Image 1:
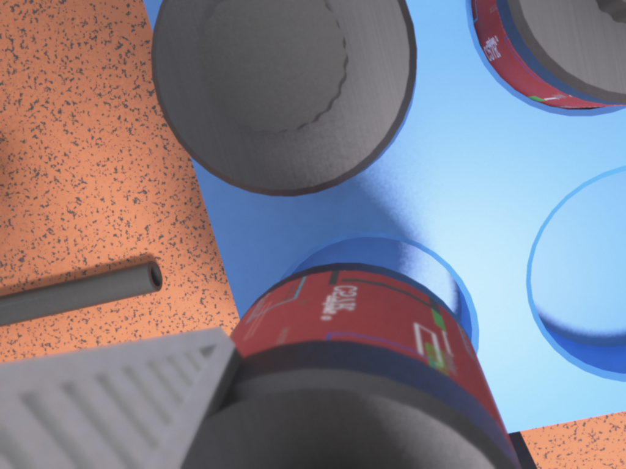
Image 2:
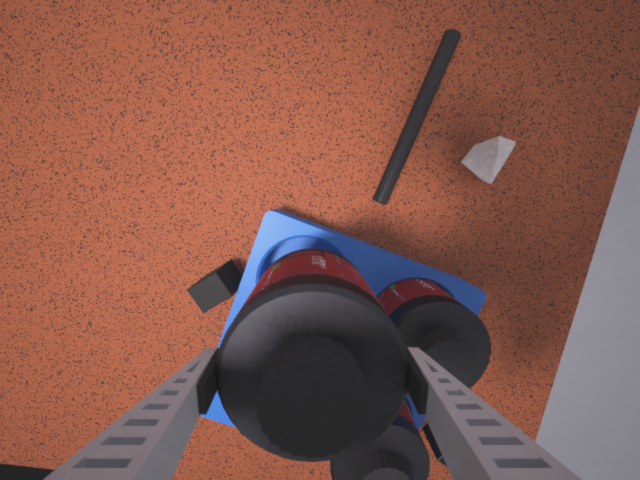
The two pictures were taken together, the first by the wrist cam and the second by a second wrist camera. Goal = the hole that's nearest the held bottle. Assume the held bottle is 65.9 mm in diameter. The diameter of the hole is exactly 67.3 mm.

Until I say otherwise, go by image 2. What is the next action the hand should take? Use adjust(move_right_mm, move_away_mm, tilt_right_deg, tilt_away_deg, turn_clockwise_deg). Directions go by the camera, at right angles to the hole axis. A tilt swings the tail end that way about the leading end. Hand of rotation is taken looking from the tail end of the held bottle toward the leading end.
adjust(-5.9, 2.3, 0, 1, 0)

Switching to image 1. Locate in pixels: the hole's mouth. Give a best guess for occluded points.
(370, 336)

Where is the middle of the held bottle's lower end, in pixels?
(350, 382)

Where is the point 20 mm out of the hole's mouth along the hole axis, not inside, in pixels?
(369, 360)

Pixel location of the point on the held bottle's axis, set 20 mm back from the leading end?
(345, 421)

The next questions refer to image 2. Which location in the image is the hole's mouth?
(304, 282)

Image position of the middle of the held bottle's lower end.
(312, 303)

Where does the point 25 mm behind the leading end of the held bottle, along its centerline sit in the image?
(312, 323)

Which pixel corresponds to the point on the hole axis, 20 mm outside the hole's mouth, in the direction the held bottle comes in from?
(303, 292)

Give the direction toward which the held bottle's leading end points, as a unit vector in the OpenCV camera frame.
[0.00, -0.14, 0.99]

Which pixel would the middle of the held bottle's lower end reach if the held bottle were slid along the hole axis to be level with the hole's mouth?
(312, 280)

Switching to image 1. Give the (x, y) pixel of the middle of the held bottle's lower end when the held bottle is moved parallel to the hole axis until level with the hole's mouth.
(354, 325)
